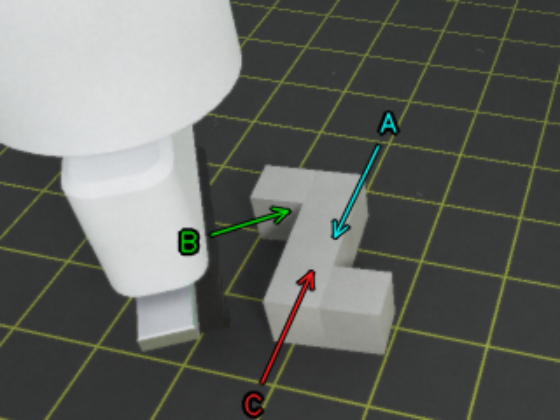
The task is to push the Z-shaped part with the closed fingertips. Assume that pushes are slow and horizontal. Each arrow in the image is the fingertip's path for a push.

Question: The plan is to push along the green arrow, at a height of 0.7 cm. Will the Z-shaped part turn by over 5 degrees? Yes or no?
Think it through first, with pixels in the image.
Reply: The push goes from [211, 234] to [287, 211].
In the image, it goes mostly right.
The center of mass is at [321, 254]. Projected to the push's height, it's at [322, 262].
The push's line passes above the center of mass.
Pushing right, above the center of mass, turns it clockwise.
Answer: Yes
